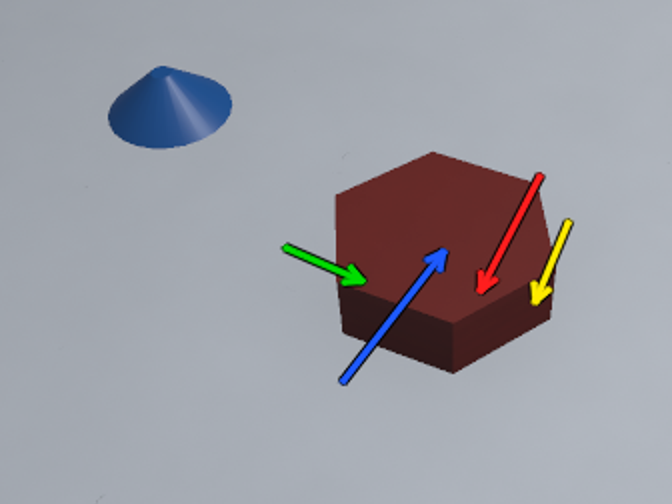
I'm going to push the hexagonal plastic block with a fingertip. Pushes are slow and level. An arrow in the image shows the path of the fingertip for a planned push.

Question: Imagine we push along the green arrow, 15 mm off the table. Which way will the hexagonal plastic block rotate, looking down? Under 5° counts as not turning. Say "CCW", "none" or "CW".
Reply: CCW
